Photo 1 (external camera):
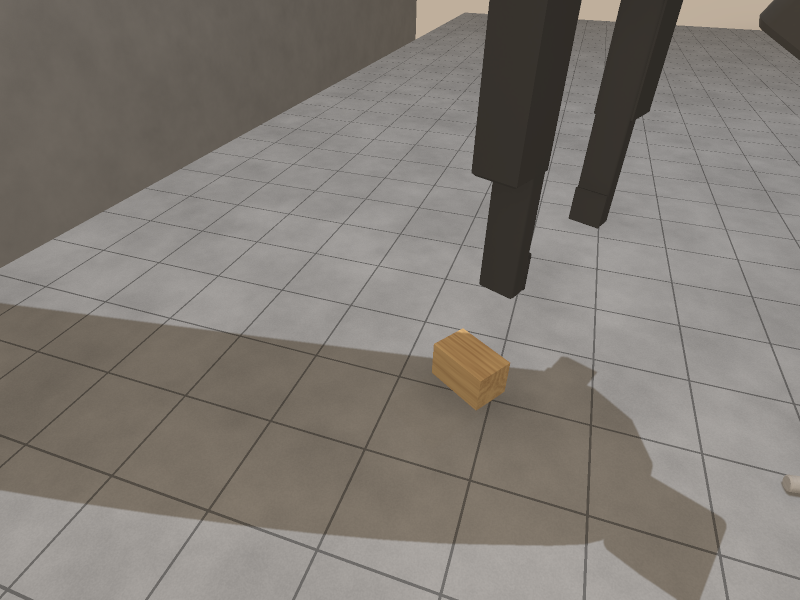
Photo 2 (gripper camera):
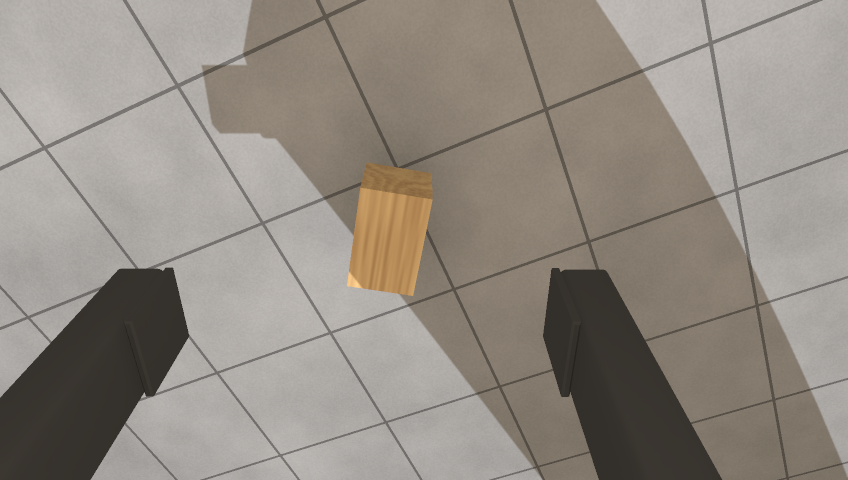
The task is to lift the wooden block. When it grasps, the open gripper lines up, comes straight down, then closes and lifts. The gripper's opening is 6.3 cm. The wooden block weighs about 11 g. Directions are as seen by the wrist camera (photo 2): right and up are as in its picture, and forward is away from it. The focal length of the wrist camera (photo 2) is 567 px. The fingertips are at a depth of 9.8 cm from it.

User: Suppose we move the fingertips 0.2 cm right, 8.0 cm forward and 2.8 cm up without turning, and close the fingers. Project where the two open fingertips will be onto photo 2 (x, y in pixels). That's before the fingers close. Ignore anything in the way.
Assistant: [296, 185] and [497, 185]

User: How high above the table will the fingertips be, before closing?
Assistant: 1.6 cm

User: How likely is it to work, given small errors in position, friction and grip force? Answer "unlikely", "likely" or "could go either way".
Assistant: likely
